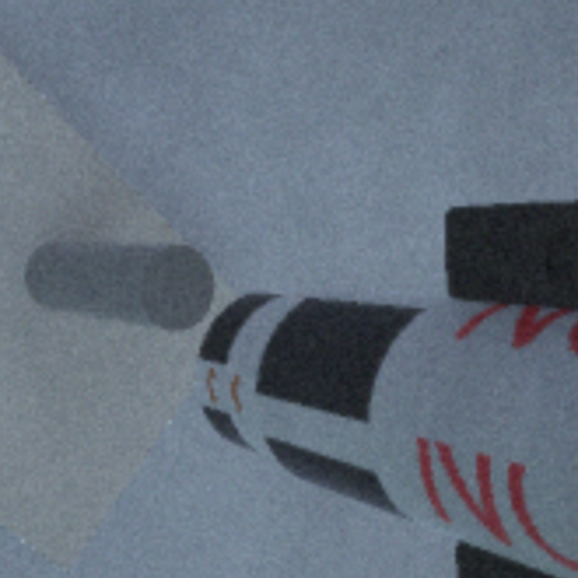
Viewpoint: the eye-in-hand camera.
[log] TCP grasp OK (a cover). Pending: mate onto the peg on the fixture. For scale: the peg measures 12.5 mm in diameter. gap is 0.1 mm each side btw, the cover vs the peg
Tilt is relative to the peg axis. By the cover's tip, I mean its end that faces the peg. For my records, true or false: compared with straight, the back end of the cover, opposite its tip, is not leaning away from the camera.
True
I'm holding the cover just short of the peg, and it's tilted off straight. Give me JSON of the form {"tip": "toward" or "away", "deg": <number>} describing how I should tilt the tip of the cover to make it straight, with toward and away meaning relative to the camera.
{"tip": "toward", "deg": 4}
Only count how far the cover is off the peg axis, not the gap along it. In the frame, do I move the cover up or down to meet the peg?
up
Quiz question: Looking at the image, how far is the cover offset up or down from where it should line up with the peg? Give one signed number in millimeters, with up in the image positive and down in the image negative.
-8.9 mm
